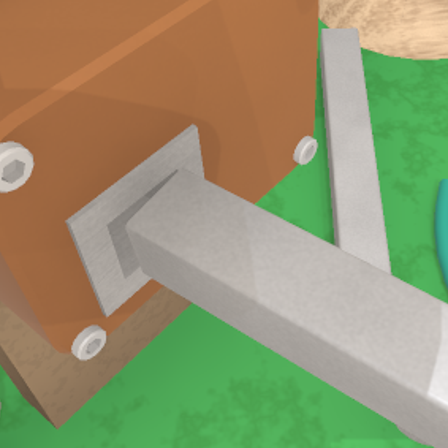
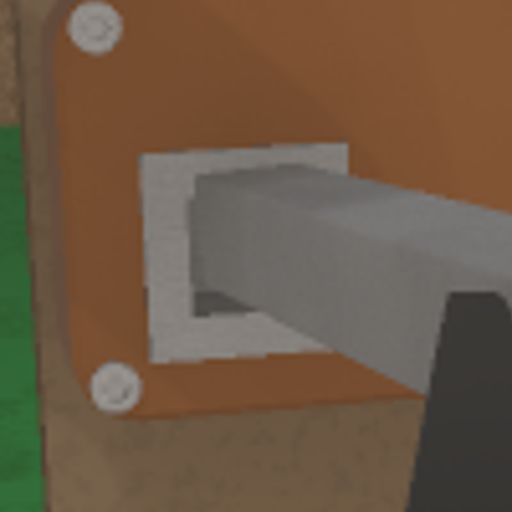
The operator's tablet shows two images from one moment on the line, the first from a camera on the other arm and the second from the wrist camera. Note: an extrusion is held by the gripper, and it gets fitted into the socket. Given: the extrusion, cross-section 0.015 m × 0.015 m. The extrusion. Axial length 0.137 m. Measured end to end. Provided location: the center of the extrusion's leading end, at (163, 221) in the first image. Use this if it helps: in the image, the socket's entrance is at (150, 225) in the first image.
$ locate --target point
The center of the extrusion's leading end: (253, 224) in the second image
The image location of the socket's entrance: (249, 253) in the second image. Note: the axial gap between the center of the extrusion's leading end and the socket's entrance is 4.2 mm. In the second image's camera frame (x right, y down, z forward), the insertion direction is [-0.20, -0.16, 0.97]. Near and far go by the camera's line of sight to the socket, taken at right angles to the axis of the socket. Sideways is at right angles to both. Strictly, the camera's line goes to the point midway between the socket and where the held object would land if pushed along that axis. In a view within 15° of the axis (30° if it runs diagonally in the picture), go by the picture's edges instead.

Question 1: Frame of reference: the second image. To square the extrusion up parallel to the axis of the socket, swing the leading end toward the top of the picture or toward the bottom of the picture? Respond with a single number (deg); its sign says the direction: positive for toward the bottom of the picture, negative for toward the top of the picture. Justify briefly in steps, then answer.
Leading end at (253, 224)
50 mm back along its center line: (371, 267)
If it were straight, that would be at (331, 282)
The difference has a component of 13.6 px toward the top of the picture
At about 9.0 px/mm, that's 13.6 / 9.0 = 1.5 mm
Its rear end leans asin(1.5 / 50) = 2° that way, so its leading end points toward the bottom of the picture
=> -2
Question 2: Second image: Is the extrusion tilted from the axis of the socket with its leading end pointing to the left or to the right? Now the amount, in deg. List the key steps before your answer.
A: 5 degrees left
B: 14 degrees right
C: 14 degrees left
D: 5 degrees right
Leading end at (253, 224)
50 mm back along its center line: (371, 267)
If it were straight, that would be at (331, 282)
The difference has a component of 40.3 px to the right
At about 8.9 px/mm, that's 40.3 / 8.9 = 4.5 mm
Its rear end leans asin(4.5 / 50) = 5° that way, so its leading end points to the left
=> A
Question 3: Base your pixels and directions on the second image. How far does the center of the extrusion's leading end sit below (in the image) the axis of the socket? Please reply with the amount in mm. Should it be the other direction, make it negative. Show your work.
Leading end at (253, 224), socket at (249, 253)
Gap along the axis ≈ 4.2 mm
Pushed straight in, it lands at (248, 220)
Its miss has a component of 32.5 px toward the top of the picture
Scale that way ≈ 7.37 px/mm
Offset = 32.5 / 7.37 = 4.4 mm
=> -4.4
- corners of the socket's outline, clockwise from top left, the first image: (106, 224), (177, 168), (188, 225), (125, 279)
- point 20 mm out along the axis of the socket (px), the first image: (232, 283)
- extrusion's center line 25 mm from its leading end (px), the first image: (281, 287)
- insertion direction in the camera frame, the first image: [-0.78, -0.50, 0.38]
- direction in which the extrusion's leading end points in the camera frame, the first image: [-0.83, -0.42, 0.35]
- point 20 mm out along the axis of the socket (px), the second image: (276, 275)
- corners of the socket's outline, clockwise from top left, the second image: (186, 196), (307, 188), (311, 308), (192, 317)
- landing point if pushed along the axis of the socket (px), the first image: (146, 209)
